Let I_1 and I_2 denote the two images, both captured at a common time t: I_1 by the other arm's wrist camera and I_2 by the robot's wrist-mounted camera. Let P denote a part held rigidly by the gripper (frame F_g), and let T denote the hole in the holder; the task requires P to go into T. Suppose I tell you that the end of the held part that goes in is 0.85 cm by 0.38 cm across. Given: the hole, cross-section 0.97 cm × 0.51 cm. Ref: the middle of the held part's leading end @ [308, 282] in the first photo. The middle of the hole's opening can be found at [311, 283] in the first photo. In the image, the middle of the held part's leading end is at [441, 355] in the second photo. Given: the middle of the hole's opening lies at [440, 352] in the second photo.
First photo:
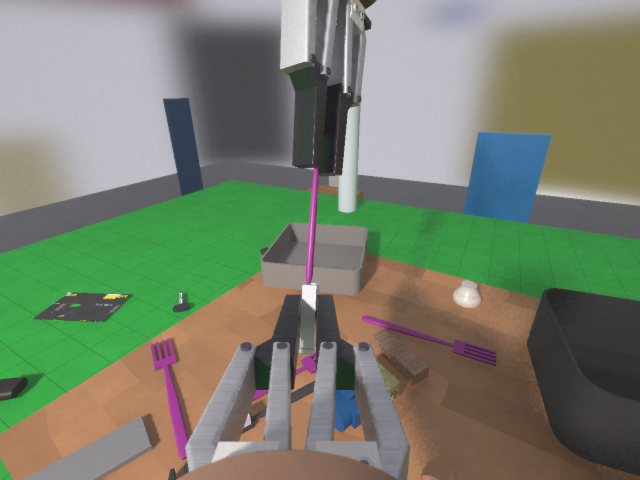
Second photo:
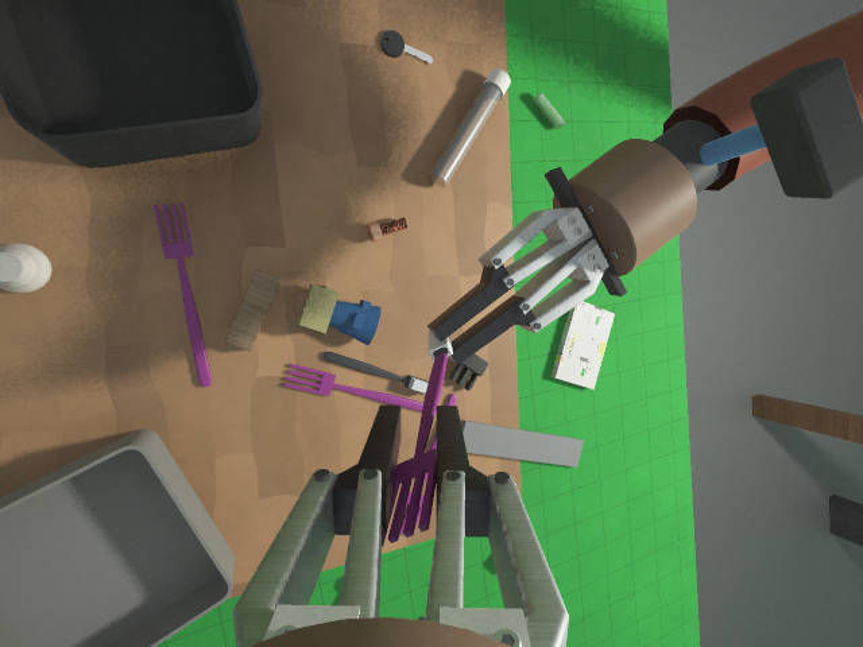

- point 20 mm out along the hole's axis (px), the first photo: [313, 250]
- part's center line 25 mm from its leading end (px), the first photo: [311, 241]
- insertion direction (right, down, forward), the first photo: [-0.04, 1.00, -0.01]
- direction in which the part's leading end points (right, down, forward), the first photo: [-0.06, 0.99, -0.13]
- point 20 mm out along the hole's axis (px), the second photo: [441, 365]
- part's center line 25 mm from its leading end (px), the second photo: [437, 374]
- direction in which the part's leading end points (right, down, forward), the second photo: [0.11, -0.32, 0.94]
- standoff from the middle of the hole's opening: 0.05 cm
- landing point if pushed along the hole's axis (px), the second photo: [441, 355]
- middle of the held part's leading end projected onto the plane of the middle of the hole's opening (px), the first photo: [308, 283]
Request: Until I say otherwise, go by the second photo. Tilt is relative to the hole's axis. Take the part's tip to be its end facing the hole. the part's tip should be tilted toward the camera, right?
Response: no
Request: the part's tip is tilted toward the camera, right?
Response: yes
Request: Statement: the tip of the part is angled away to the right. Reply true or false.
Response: true
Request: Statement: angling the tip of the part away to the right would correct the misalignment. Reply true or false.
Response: false
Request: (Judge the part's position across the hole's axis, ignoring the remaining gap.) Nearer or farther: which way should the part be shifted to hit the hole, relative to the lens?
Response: Nearer
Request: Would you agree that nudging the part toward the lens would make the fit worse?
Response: No
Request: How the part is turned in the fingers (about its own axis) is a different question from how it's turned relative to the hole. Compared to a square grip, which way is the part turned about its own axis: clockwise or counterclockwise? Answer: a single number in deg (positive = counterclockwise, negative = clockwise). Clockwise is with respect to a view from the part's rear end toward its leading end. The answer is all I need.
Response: 30.5
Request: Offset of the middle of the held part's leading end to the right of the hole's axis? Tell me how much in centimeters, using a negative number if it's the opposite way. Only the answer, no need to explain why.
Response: 0.06
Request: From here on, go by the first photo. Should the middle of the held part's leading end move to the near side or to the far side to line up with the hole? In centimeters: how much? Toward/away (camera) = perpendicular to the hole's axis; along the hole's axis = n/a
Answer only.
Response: 0.03 cm to the near side
